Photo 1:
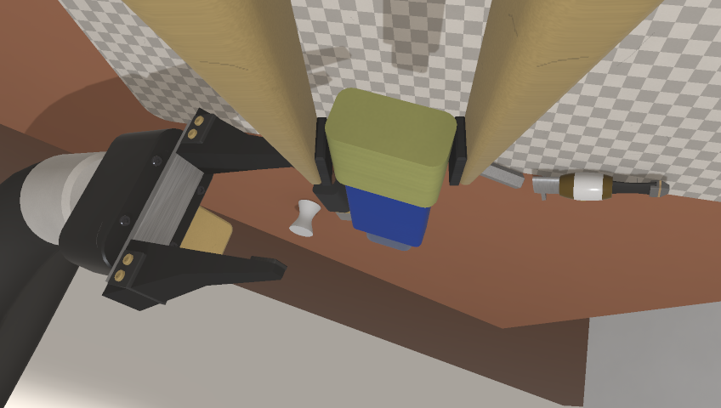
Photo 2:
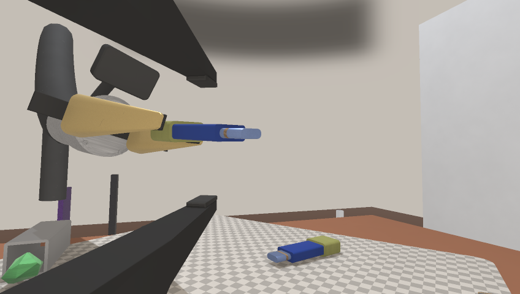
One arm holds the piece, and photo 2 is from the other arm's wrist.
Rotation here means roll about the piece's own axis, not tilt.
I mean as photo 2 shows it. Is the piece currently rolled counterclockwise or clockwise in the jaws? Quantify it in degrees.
17 degrees counterclockwise
